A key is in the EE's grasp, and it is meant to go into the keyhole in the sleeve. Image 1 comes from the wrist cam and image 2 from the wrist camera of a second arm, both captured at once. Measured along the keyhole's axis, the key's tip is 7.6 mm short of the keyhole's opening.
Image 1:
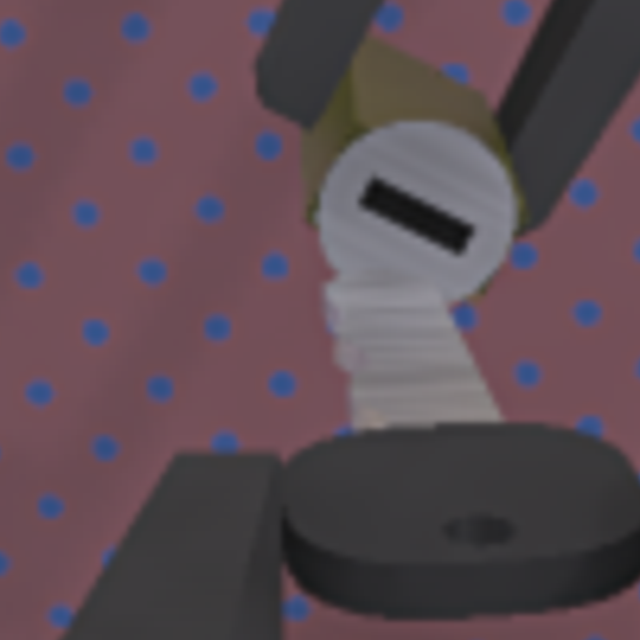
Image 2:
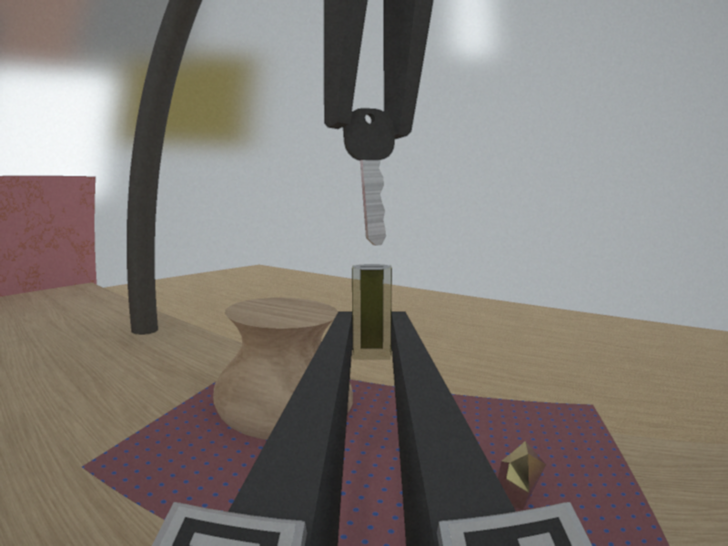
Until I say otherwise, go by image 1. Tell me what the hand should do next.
Tilt the key's rear end 5° left, pivoting on its tip. Twist it 29° clockwise, as seen from its rear end. Move the key 4 mm right and 2 mm toward the camera. Then slide it straight in.
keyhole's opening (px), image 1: (416, 216)
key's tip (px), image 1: (368, 285)
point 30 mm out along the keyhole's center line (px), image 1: (445, 355)
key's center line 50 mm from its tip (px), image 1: (488, 576)
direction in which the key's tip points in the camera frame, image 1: [-0.17, -0.27, 0.95]
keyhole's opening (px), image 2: (371, 266)
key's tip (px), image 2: (377, 245)
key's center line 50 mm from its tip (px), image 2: (367, 113)
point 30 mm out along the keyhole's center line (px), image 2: (371, 184)
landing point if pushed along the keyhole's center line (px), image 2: (377, 265)
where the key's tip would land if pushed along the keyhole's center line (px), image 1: (363, 252)
